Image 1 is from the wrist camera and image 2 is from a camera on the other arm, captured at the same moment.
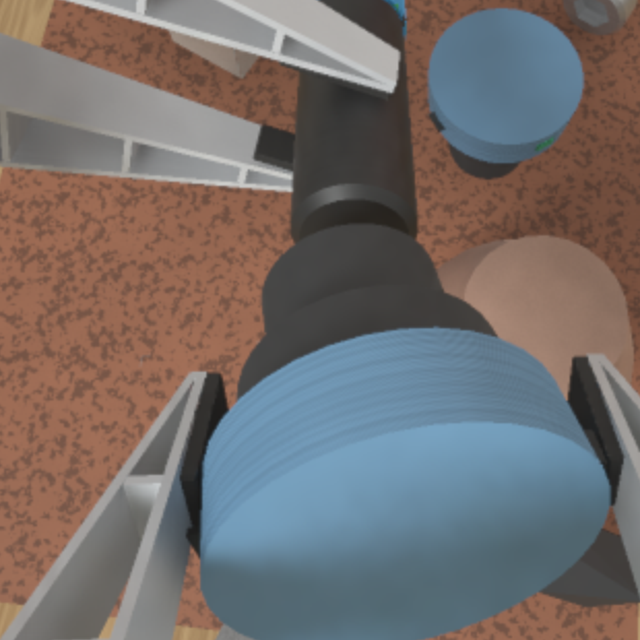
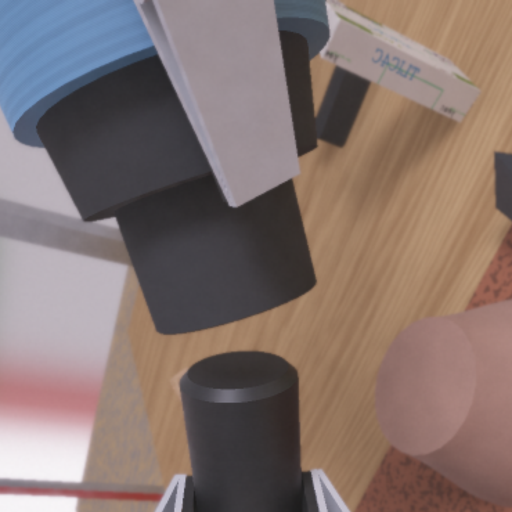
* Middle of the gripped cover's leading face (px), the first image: x=350, y=293
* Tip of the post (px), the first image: x=354, y=237
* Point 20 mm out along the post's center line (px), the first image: x=355, y=318
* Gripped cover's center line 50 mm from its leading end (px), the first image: x=406, y=523
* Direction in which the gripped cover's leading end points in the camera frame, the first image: [-0.21, -0.67, 0.71]
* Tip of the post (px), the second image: x=237, y=368
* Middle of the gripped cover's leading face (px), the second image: x=235, y=306
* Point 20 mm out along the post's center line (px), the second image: x=229, y=274
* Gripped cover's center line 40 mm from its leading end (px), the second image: x=169, y=83
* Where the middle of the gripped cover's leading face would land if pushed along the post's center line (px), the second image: x=241, y=369
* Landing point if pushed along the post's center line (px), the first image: x=350, y=239
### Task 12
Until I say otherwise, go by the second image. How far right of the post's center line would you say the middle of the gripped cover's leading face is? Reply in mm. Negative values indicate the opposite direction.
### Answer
0.7
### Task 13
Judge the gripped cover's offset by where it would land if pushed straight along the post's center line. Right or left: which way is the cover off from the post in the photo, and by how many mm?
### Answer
Right, 0.7 mm
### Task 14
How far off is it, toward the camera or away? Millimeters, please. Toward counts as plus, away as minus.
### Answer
+0.7 mm
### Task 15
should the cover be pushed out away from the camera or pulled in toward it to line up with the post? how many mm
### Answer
pushed out away from the camera, 0.7 mm
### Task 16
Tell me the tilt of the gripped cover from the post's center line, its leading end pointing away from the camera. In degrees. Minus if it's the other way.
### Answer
-6
